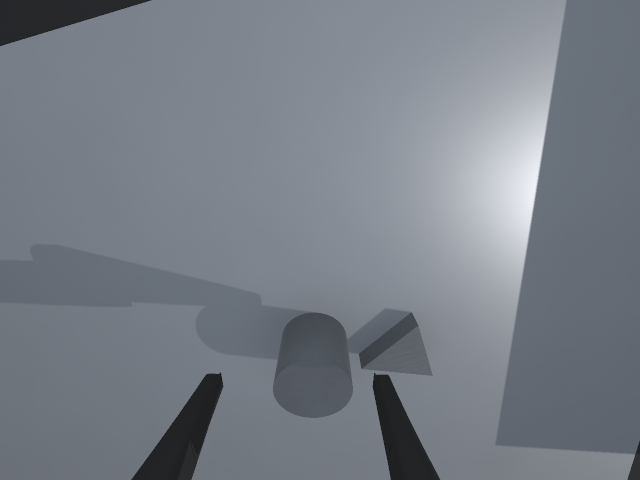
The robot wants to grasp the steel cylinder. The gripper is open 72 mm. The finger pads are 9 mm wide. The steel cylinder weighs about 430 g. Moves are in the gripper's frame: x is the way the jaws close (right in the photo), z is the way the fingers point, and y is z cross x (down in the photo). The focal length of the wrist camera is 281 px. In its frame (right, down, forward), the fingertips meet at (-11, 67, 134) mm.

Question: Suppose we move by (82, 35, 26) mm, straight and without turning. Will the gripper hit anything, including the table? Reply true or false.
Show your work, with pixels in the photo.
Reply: Path of the gripper's tip: (297, 379) to (436, 386)
Height above the table: 48 mm to 23 mm
After 34 mm, a finger hits the steel cylinder at (287, 376).
Answer: true
